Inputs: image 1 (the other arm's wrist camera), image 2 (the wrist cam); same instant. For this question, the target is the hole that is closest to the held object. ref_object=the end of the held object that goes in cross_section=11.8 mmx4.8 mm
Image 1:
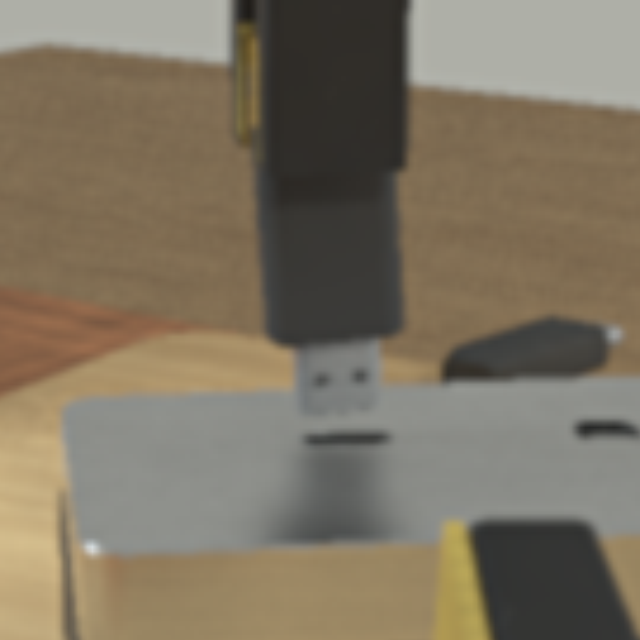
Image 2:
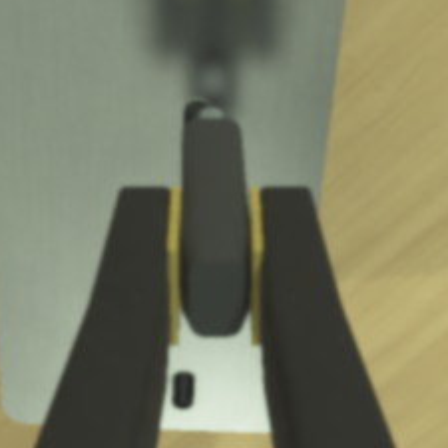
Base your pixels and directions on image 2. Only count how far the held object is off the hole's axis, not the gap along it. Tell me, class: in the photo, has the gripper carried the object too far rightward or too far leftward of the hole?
It has carried it too far rightward.
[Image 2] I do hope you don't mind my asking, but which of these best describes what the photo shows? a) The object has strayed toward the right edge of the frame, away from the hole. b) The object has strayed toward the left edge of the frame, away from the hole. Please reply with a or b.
a
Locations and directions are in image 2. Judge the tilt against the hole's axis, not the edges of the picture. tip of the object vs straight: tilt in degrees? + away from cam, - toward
+3°
